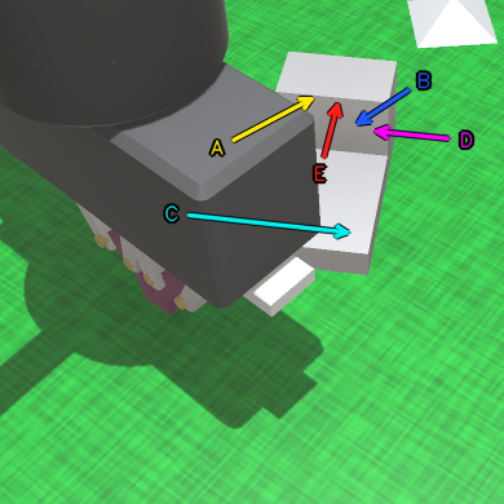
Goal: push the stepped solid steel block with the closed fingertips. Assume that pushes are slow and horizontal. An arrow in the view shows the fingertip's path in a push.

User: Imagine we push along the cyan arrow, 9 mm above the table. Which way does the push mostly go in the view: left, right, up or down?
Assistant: right

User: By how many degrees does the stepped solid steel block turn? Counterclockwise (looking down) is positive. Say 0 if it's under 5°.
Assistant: 43
